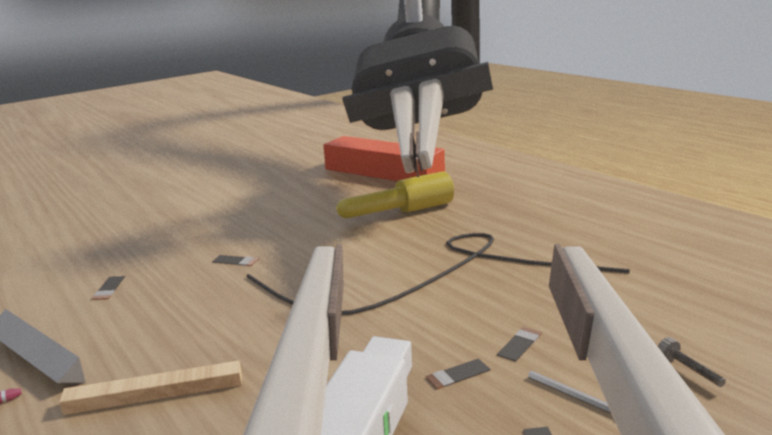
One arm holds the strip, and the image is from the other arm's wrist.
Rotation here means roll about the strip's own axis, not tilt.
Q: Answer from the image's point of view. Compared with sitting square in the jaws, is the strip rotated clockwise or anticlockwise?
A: clockwise

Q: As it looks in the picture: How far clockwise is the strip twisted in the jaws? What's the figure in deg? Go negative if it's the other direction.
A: 9

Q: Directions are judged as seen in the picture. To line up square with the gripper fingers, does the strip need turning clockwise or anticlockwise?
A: anticlockwise
